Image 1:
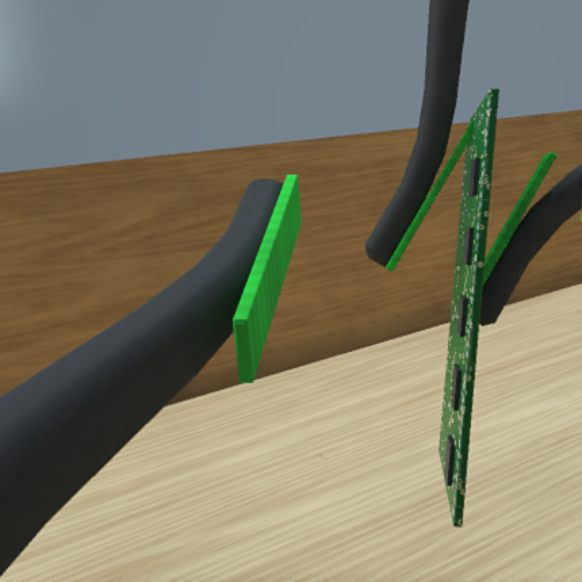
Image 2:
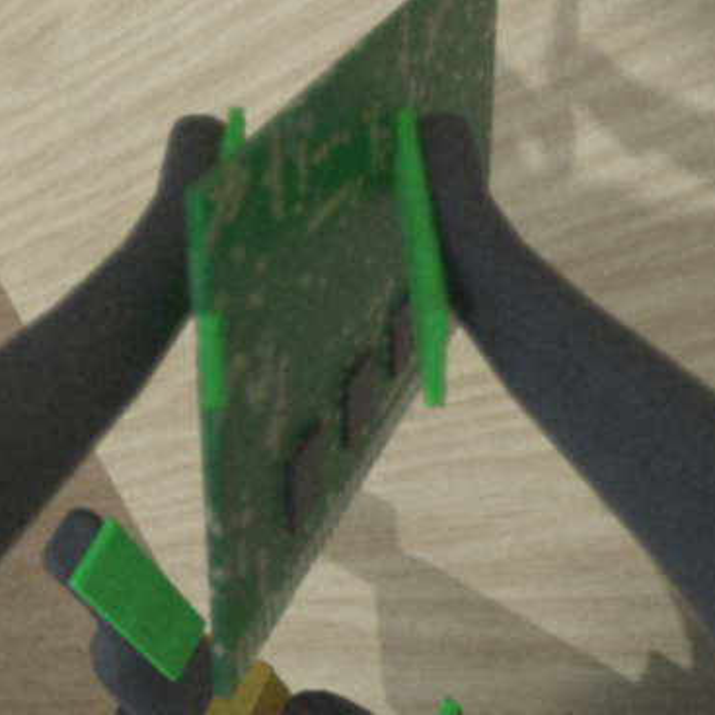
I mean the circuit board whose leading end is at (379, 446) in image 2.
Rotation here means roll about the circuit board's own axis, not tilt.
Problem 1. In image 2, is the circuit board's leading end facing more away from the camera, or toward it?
Away

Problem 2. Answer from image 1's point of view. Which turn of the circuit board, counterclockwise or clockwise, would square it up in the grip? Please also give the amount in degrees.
Clockwise, 25°
